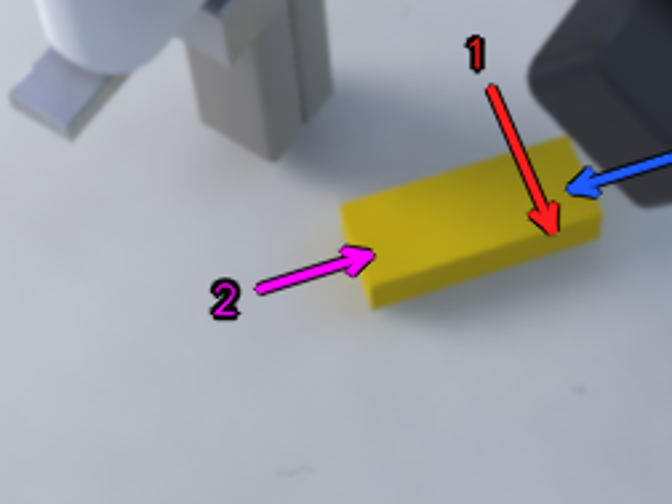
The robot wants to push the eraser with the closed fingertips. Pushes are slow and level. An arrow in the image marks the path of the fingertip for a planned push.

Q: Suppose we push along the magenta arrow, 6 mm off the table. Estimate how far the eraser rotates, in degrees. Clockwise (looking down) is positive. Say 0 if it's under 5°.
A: 0
